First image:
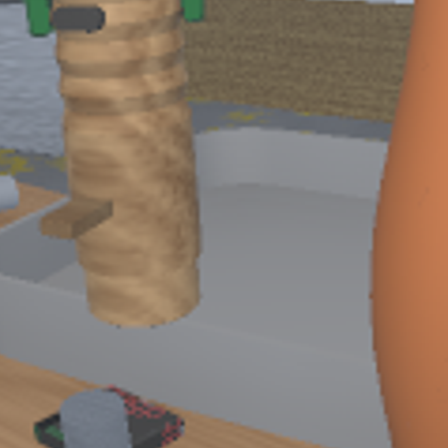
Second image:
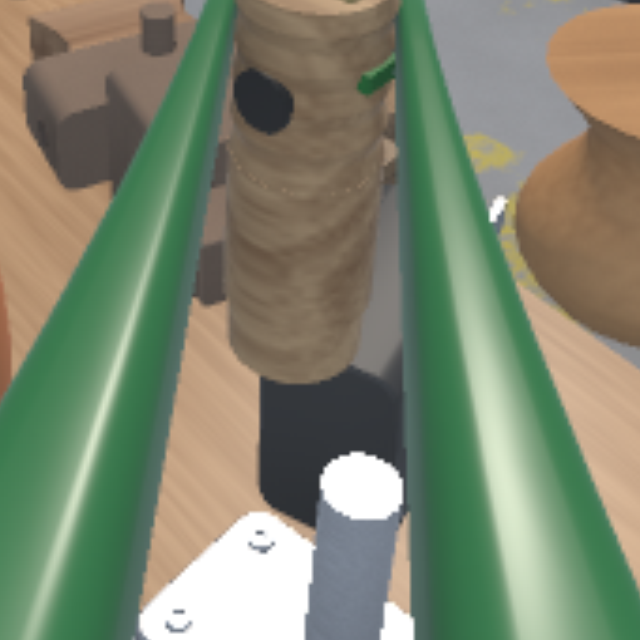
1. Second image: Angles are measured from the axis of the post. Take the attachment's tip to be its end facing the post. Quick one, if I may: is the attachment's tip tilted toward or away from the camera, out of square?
Away
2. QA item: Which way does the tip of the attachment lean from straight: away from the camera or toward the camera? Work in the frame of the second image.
The tip leans 4° away from the camera.
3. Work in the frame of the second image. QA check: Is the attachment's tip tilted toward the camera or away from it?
The tip is tilted 4° away from the camera.
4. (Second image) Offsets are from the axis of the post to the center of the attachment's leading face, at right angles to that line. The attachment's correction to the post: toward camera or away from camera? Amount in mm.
Toward camera, 2.7 mm.
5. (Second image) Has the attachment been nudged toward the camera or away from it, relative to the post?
Away from it
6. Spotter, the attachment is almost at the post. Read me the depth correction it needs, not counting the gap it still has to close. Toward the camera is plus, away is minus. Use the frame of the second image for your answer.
+2.7 mm
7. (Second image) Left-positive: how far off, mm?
11.1 mm
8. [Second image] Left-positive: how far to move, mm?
-11.1 mm
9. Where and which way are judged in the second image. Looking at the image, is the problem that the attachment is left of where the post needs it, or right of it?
It's left of it.
